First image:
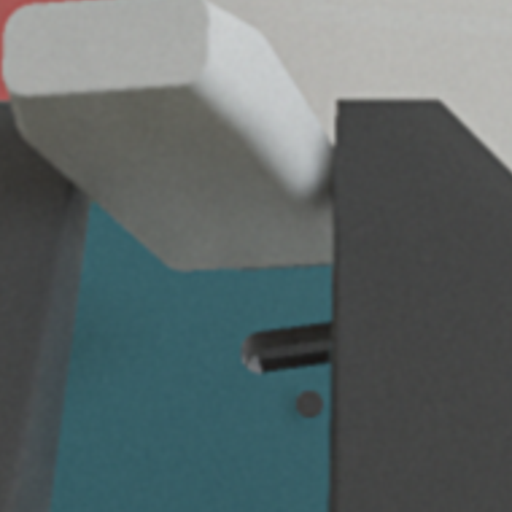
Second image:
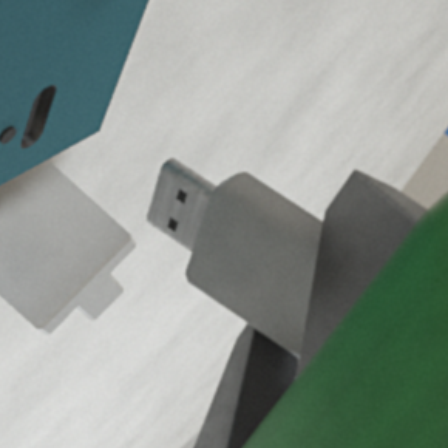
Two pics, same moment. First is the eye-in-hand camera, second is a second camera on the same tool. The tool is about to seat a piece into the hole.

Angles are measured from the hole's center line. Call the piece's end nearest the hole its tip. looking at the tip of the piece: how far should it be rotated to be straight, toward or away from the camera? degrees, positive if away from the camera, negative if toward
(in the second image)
-7°

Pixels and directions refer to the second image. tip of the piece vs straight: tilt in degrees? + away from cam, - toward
+7°

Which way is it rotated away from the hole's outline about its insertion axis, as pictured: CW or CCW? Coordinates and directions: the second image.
CW

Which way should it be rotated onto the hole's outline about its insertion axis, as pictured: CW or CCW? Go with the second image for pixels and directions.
CCW

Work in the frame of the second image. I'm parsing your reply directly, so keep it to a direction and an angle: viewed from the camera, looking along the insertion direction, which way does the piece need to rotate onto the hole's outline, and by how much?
counterclockwise 8°

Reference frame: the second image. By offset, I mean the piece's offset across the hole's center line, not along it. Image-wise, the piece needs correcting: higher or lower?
Lower

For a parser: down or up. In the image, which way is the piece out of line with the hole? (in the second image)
up

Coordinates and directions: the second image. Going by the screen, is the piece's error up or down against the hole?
The error is up on the screen.

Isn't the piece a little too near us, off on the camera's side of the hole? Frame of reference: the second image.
No

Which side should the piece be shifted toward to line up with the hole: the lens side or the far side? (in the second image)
the lens side

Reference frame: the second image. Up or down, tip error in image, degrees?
Down 8°

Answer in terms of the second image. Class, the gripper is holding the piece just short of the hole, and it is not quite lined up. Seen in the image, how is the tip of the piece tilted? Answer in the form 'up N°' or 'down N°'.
down 8°
